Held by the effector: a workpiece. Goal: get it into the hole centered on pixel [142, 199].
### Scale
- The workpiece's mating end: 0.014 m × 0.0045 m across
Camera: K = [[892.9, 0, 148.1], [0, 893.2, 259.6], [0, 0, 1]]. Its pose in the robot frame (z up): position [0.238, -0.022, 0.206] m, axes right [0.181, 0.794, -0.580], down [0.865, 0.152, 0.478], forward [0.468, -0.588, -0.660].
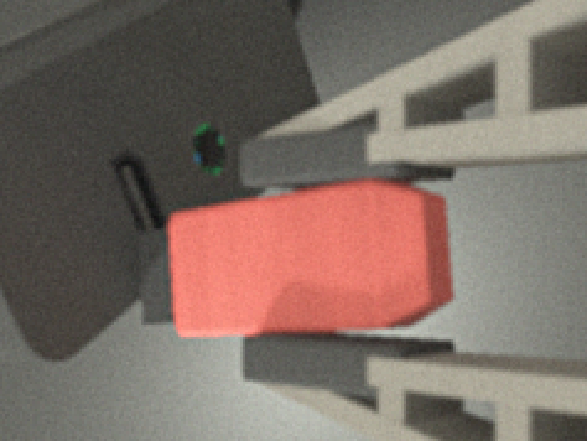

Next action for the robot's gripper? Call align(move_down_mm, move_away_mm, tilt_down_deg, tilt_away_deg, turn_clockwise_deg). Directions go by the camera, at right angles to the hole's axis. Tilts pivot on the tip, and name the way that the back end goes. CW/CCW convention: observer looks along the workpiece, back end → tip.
align(-12.5, 3.2, 2, 5, -29)

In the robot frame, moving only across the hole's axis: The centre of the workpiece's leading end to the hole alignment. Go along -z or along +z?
-z

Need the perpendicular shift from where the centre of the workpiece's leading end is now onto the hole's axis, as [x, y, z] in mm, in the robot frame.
[-9.9, -2.4, -8.0]

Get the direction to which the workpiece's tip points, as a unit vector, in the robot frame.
[0.30, -0.95, -0.06]

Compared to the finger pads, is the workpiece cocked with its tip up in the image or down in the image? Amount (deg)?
Down, 4.9°

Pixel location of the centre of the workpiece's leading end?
x=150, y=278

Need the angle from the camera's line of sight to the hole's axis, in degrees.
47.1°

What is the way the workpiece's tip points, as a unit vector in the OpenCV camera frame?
[-0.66, 0.09, 0.74]

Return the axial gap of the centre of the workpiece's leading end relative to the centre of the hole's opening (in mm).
3.0 mm

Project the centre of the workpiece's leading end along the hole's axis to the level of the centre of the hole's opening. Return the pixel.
x=136, y=279

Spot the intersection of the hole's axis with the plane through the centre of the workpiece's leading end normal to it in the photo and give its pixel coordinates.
x=156, y=197
